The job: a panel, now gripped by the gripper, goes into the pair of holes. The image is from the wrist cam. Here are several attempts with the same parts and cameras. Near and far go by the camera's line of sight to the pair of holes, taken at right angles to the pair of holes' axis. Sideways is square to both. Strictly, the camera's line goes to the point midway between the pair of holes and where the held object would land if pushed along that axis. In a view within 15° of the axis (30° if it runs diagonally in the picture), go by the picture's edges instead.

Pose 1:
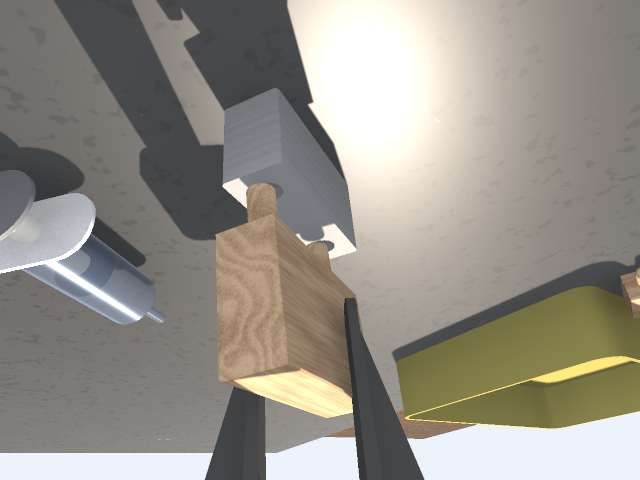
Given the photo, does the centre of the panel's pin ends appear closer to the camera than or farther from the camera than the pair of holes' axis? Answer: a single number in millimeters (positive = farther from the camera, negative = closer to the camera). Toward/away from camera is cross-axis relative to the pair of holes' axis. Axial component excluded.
-5
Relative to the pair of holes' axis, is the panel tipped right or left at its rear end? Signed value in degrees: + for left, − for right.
-3
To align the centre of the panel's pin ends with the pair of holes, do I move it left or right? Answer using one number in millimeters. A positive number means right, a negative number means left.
2
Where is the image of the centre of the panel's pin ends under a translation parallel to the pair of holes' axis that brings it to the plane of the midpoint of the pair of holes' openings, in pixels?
(290, 213)

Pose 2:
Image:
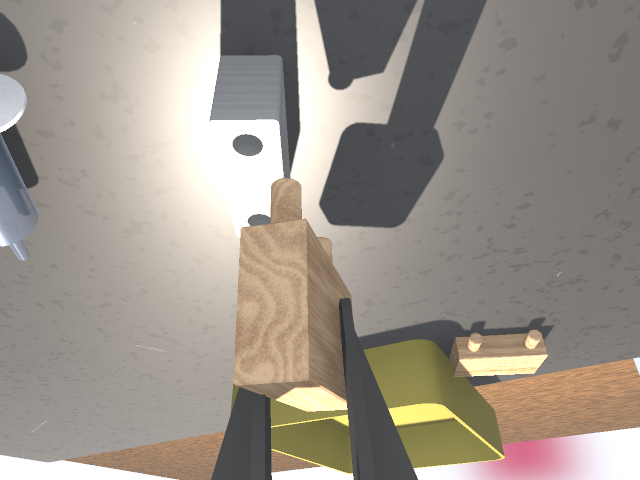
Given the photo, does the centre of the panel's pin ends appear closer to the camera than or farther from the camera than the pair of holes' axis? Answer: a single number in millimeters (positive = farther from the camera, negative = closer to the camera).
-4
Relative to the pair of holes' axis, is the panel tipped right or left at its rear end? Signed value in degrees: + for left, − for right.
-2
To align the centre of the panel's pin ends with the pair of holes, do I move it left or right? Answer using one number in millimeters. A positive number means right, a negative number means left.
-14
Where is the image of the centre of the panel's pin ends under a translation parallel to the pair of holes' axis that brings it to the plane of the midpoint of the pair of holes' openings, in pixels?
(305, 180)

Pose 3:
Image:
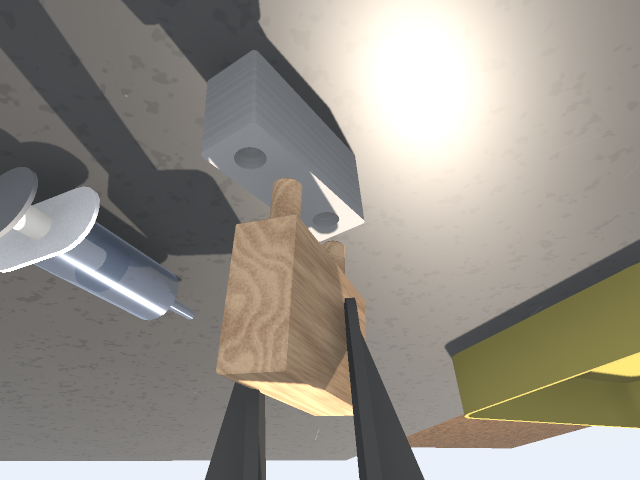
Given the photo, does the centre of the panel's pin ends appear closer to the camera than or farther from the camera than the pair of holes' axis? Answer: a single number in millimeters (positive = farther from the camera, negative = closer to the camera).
6
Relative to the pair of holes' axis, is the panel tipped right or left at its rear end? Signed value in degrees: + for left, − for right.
6
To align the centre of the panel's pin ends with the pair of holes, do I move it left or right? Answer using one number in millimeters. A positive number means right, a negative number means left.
-5
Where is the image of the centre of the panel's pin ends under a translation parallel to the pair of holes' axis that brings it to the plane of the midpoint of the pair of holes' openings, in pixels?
(311, 203)

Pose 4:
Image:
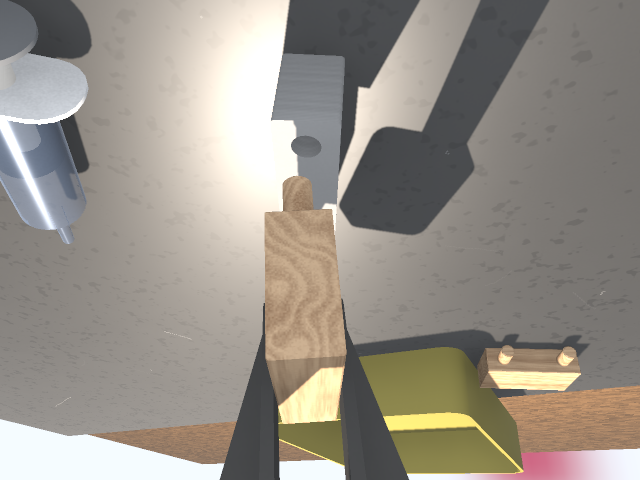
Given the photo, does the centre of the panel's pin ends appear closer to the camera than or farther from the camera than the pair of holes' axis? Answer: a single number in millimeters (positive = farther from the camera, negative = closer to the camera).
2
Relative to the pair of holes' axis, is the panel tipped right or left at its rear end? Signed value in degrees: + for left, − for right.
-8
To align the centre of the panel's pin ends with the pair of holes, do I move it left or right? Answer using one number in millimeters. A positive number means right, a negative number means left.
1
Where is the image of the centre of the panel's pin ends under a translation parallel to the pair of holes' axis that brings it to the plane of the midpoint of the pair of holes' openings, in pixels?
(302, 192)

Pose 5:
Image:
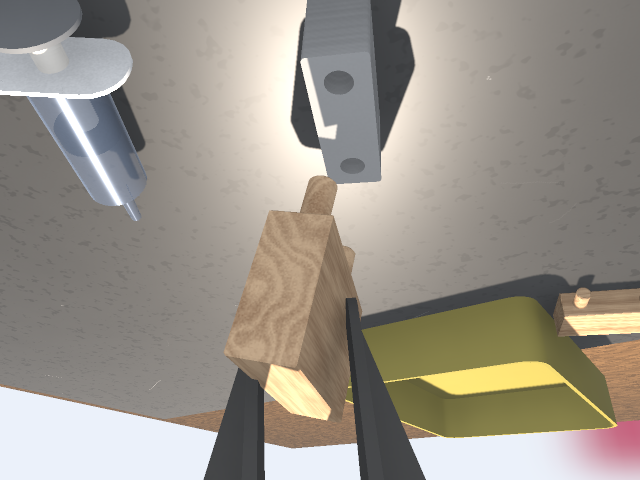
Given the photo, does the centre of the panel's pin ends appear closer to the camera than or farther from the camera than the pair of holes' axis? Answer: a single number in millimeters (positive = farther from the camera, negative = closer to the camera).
7
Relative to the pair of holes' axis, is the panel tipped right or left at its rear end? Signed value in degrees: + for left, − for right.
10
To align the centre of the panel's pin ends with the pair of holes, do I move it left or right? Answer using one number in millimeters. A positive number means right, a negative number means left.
2
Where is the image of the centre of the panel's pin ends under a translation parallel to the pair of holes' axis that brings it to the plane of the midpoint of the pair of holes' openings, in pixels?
(337, 145)

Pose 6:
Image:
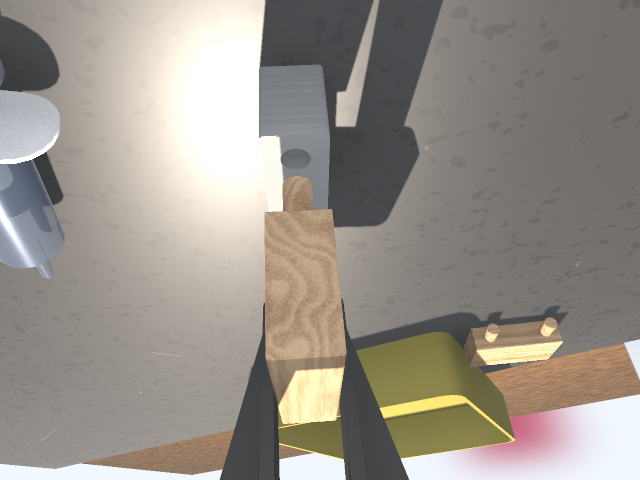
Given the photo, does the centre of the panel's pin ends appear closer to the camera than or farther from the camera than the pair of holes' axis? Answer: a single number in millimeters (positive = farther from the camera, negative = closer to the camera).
0
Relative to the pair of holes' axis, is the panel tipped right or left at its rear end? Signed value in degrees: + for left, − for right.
0
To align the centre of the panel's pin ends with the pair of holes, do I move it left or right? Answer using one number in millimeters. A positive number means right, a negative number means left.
0
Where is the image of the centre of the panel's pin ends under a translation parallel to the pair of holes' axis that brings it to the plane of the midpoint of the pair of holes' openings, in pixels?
(297, 199)

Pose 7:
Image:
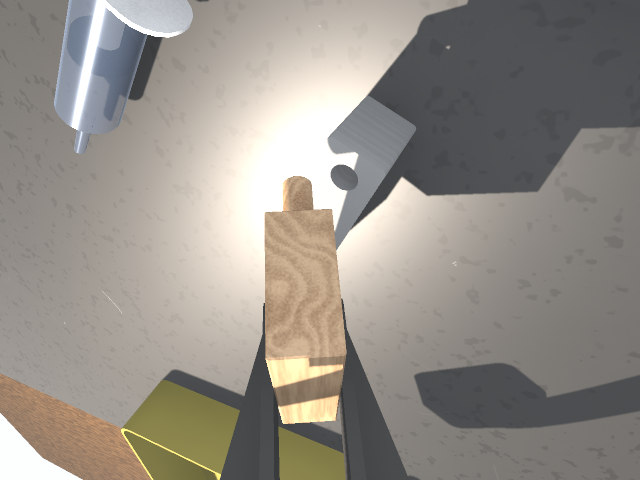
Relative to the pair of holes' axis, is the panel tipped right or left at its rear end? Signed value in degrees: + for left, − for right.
-33
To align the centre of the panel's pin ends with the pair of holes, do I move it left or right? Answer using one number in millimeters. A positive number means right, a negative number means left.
4
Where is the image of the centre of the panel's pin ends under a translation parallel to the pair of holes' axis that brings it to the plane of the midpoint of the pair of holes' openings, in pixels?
(309, 209)

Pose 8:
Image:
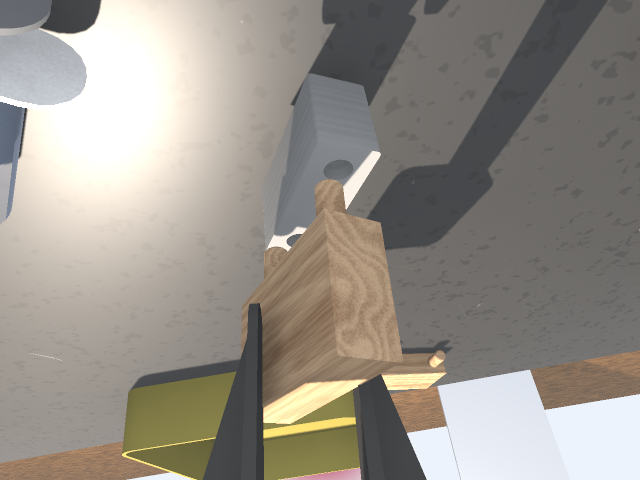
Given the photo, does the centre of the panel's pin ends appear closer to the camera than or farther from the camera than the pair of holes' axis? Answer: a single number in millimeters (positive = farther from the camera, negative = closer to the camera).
-2
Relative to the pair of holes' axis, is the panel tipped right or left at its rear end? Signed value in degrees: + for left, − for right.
3
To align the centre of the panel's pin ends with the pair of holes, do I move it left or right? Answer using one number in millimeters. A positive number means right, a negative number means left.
5
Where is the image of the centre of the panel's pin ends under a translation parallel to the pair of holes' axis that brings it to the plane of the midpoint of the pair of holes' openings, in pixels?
(298, 206)
